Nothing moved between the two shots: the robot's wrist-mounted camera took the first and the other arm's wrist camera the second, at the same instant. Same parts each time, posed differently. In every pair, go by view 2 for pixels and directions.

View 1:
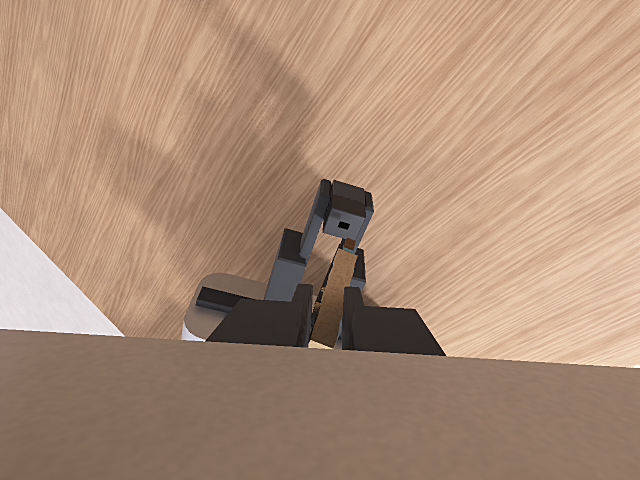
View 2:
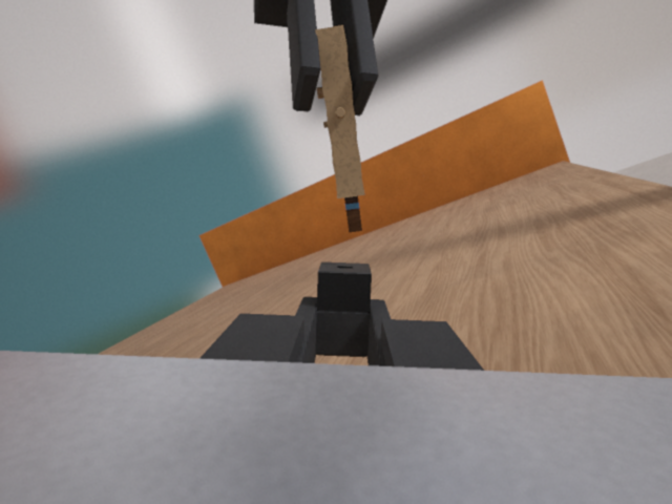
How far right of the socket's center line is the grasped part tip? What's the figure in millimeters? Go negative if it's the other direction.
+3.0
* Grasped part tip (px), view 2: (355, 231)

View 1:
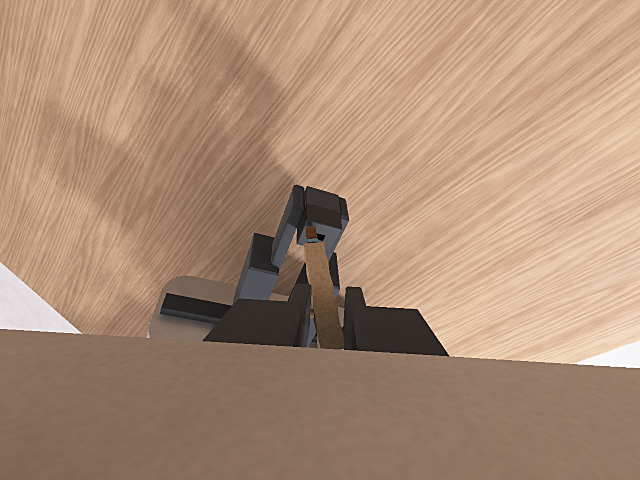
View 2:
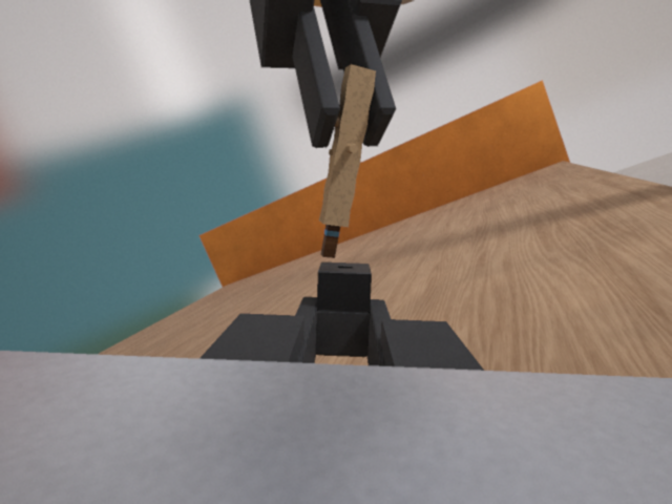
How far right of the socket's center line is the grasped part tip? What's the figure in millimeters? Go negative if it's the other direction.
-6.0
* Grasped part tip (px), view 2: (327, 256)

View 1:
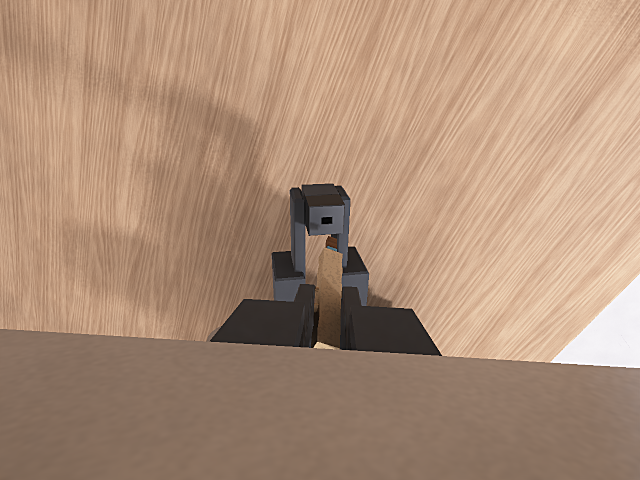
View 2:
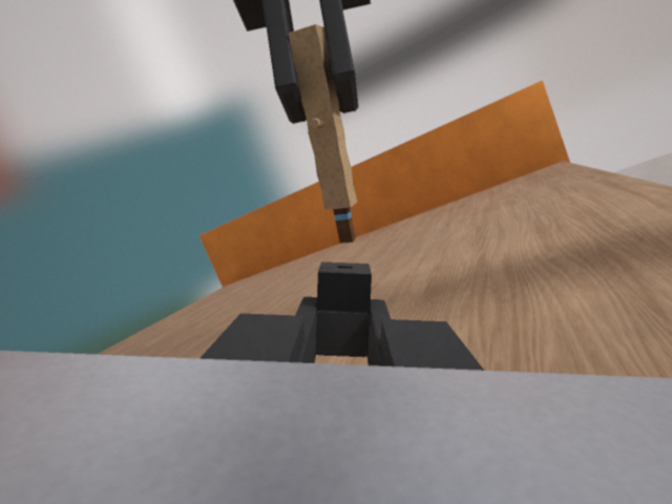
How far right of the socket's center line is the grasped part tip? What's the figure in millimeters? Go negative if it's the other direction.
+0.6
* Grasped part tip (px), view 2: (347, 241)

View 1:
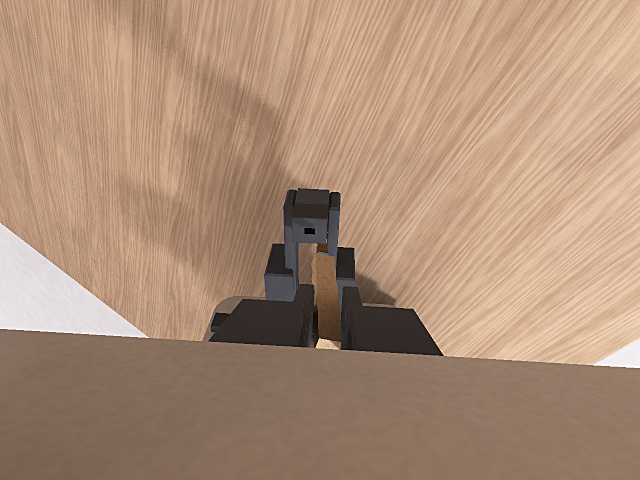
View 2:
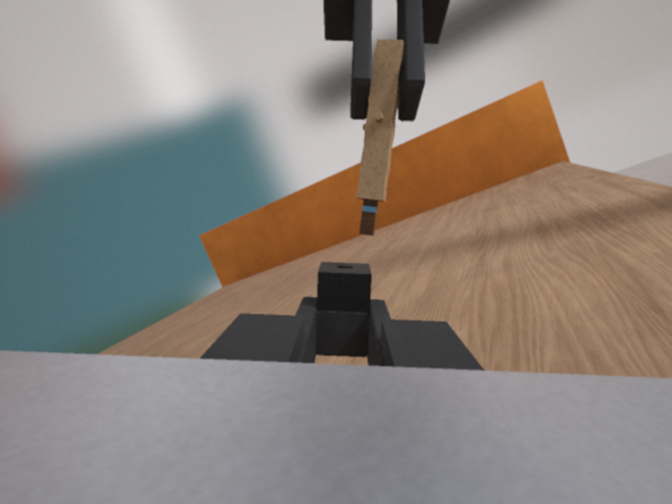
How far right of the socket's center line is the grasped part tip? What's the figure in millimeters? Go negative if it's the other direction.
+6.7
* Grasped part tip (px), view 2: (366, 234)
